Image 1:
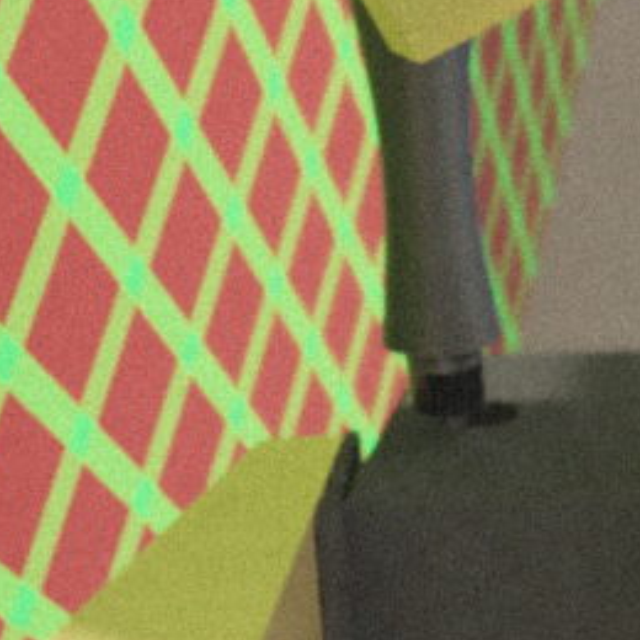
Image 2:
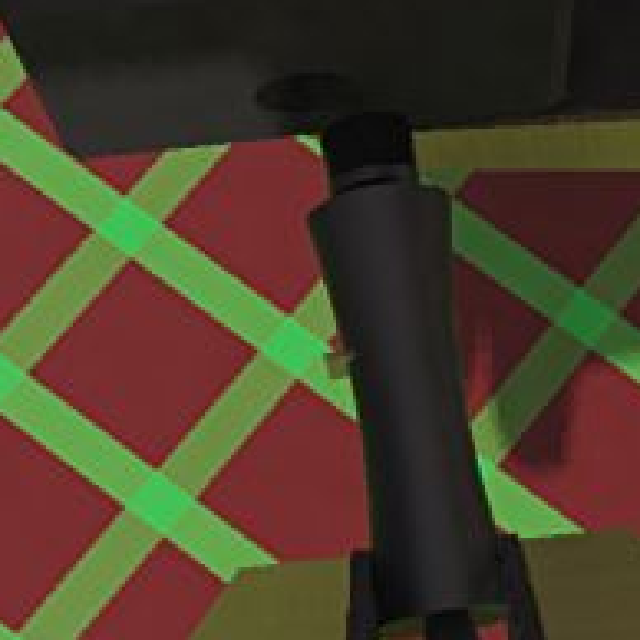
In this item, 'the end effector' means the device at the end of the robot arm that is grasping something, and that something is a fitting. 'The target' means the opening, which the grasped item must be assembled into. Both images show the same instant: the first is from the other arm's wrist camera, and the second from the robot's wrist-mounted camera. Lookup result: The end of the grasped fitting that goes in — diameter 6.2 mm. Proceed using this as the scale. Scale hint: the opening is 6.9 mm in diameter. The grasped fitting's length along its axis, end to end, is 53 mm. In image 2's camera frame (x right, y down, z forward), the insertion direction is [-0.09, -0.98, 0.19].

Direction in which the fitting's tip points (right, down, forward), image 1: [0.08, 0.93, 0.36]
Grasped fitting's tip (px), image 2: (364, 130)
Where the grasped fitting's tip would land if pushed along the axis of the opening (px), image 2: (361, 100)
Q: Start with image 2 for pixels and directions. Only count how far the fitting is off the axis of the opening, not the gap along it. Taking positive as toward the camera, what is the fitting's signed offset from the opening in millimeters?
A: -2 mm
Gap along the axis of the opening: 2 mm
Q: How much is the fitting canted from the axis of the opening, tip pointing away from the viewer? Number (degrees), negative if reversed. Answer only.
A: 0
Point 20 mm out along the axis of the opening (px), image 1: (459, 176)
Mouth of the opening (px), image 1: (476, 412)
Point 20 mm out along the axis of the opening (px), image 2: (336, 387)
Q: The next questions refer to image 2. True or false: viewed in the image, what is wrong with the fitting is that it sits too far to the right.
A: True
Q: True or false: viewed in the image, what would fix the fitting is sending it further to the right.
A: False
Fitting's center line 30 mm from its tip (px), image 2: (437, 566)
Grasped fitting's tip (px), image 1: (447, 402)
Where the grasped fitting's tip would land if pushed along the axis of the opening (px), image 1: (449, 427)
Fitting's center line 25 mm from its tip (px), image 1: (421, 98)
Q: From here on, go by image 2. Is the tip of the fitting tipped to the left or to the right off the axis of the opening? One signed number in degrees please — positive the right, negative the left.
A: -4
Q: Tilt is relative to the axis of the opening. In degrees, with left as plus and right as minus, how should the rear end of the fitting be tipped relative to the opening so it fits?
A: +4°
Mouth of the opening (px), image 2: (308, 95)
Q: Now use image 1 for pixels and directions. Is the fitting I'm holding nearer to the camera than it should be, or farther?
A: It's nearer than it should be.
